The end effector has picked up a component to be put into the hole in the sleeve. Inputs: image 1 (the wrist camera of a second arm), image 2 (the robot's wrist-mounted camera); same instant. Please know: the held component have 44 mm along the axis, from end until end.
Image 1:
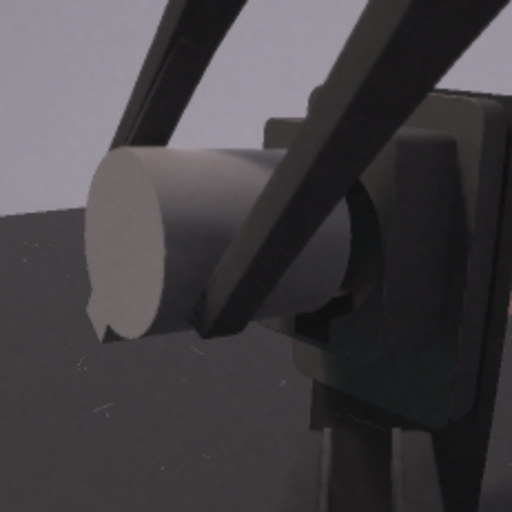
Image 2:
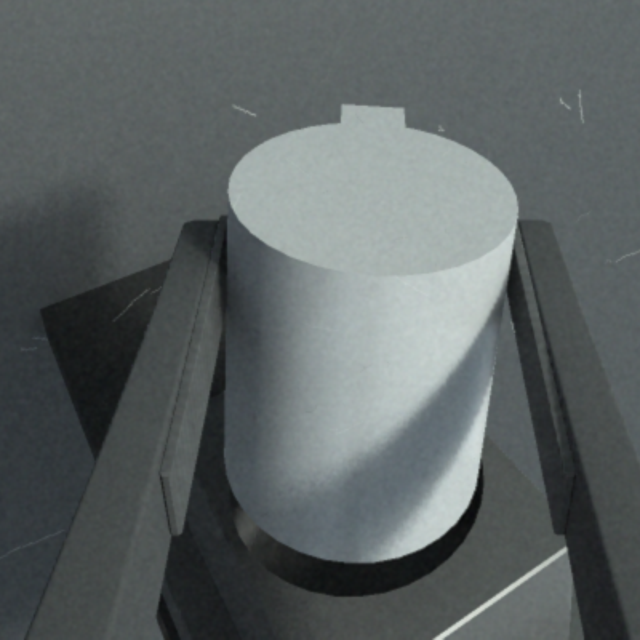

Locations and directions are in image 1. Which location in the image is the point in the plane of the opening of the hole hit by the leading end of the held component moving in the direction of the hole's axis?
(324, 227)
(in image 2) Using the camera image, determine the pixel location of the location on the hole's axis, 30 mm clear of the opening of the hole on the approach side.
(344, 320)
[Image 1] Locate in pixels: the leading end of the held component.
(295, 231)
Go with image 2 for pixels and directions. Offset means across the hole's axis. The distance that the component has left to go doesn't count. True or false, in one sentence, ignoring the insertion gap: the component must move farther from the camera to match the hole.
True, it must move farther from the camera.
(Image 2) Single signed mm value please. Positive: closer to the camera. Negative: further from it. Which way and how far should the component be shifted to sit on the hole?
-3.5
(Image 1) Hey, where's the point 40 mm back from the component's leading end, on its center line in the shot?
(138, 242)
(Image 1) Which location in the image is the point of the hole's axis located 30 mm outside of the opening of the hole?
(220, 253)
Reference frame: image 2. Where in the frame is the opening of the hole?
(356, 472)
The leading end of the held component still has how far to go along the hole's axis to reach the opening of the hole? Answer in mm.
9.5 mm
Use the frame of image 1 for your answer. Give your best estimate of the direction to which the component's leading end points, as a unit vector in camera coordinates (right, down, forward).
[0.73, -0.09, 0.68]
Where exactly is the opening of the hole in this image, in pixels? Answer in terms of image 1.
(317, 238)
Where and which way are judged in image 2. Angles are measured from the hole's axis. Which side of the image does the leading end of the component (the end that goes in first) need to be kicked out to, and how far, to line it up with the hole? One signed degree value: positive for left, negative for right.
-7°
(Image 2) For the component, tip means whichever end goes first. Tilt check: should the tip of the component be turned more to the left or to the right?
right
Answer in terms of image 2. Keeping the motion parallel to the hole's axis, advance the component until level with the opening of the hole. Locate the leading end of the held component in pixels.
(355, 491)
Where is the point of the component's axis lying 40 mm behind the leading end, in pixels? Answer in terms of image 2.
(371, 213)
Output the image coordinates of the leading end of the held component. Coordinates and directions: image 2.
(352, 445)
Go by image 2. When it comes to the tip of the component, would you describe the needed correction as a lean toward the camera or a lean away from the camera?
Away
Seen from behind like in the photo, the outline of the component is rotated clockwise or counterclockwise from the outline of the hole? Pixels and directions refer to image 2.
clockwise
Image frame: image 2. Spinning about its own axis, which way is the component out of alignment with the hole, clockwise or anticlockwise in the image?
It's out clockwise.
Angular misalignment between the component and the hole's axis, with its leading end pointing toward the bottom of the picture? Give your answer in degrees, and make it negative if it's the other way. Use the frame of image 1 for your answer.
+4
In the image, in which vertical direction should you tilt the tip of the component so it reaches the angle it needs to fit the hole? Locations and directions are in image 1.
Up
